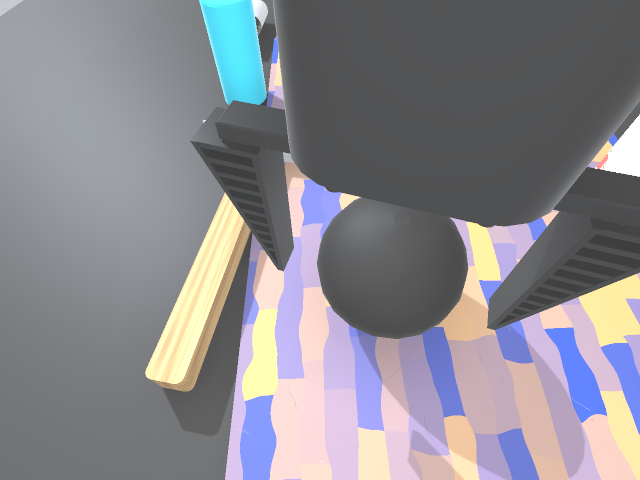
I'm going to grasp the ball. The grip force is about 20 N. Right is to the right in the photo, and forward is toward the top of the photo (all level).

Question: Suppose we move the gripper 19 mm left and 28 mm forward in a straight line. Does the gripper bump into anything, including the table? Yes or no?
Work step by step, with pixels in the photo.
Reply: Path of the gripper's tip: (383, 284) to (336, 230)
Height above the table: 62 mm to 62 mm
After 20 mm, a finger hits the ball at (451, 262).
Answer: Yes
